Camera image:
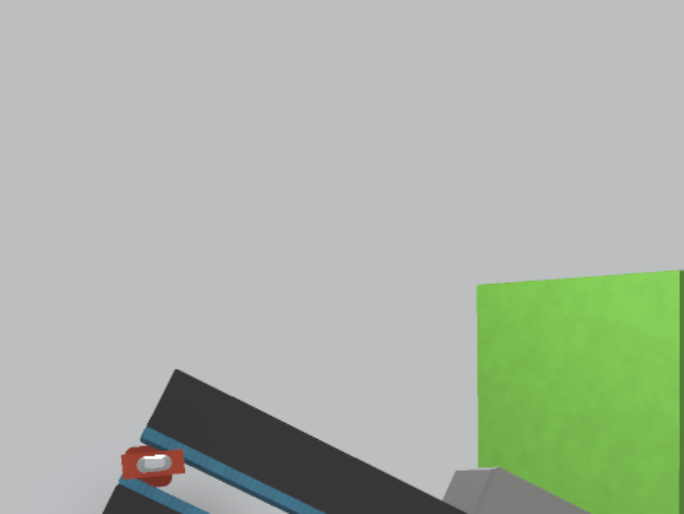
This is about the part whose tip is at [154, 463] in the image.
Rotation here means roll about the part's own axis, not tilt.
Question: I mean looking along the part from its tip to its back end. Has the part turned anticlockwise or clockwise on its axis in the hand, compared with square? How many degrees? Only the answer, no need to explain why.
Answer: anticlockwise, 32°

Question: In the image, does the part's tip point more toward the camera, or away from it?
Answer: toward

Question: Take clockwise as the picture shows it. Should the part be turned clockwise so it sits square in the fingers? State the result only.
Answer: yes

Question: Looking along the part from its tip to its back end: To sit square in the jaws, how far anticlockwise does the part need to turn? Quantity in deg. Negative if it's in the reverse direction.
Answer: -32

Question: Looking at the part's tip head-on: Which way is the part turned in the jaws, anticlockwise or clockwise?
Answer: anticlockwise
